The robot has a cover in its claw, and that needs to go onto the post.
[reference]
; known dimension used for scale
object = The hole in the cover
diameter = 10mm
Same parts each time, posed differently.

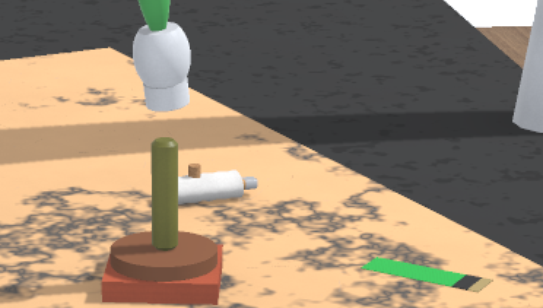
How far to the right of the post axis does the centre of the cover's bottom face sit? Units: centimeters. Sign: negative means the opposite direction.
+0.1
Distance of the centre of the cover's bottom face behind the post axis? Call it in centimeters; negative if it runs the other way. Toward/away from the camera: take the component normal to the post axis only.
-0.1
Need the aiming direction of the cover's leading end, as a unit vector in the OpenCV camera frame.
[0.14, 0.88, 0.46]

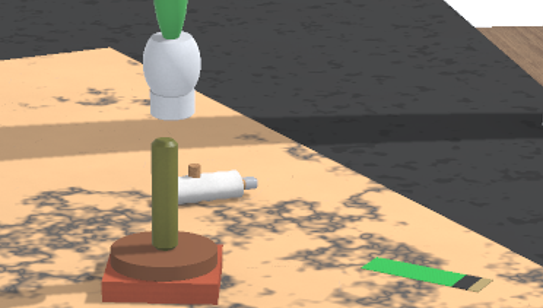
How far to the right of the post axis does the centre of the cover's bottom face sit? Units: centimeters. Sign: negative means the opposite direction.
+0.3
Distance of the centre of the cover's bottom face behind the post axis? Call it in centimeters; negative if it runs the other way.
-0.4
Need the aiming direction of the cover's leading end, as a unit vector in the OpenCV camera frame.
[0.03, 0.88, 0.47]

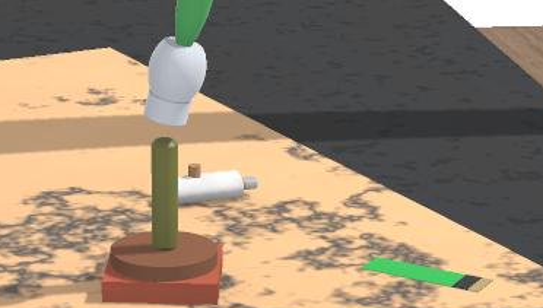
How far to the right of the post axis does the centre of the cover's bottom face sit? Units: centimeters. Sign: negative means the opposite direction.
0.0
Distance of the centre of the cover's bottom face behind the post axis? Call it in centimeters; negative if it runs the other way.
0.0
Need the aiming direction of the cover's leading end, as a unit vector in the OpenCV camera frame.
[-0.22, 0.87, 0.44]

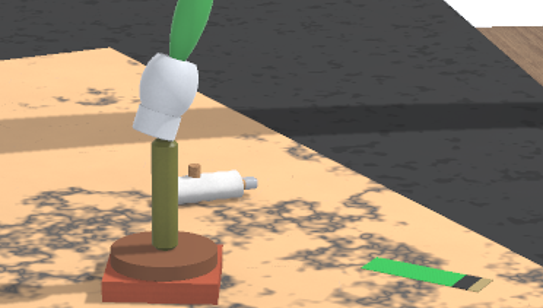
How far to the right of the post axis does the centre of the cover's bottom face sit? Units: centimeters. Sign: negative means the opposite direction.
-0.4
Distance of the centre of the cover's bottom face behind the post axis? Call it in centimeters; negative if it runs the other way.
-0.2
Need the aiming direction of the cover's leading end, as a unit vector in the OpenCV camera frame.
[-0.30, 0.93, 0.22]

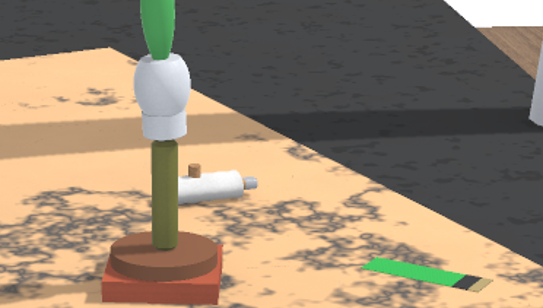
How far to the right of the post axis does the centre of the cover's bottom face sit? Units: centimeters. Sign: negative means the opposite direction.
0.0
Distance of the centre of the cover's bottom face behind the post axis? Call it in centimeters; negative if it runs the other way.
0.0
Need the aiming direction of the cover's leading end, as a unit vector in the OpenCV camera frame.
[0.07, 0.91, 0.41]
